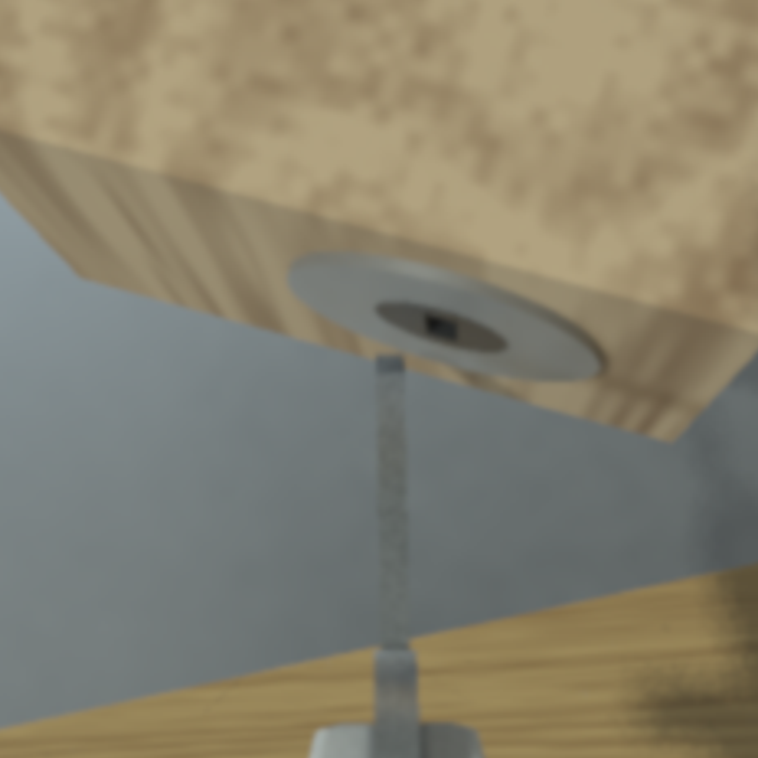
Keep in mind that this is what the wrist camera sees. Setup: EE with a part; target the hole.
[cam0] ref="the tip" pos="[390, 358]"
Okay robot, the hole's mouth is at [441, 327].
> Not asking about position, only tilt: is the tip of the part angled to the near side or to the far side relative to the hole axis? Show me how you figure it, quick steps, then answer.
If it were straight, the part would be seen about 78° from end-on
It's seen about 67° from end-on
Its tail end leans 78 - 67 = 11° to the near side, so its tip points to the far side
Answer: Far side
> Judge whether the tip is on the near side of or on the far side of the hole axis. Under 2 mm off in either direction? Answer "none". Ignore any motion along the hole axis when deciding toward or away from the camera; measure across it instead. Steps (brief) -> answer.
Tip at [390, 358], hole at [441, 327]
Gap along the axis ≈ 3.0 mm
Pushed straight in, it lands at [398, 329]
Its miss has a component of 13.6 px to the far side
Scale that way ≈ 2.41 px/mm
Offset = 13.6 / 2.41 = 5.6 mm
Answer: Far side
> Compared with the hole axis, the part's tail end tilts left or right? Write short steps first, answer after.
Tip at [390, 358]
30 mm back along its center line: [395, 662]
If it were straight, that would be at [300, 654]
The difference has a component of 91.7 px right
At about 10.67 px/mm, that's 91.7 / 10.67 = 8.6 mm
Its tail end leans asin(8.6 / 30) = 17° that way, so its tip points left
Answer: Right
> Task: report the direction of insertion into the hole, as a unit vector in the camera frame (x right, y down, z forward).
[0.29, -0.95, 0.08]
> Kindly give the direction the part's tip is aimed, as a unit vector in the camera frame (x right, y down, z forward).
[-0.01, -0.96, 0.27]
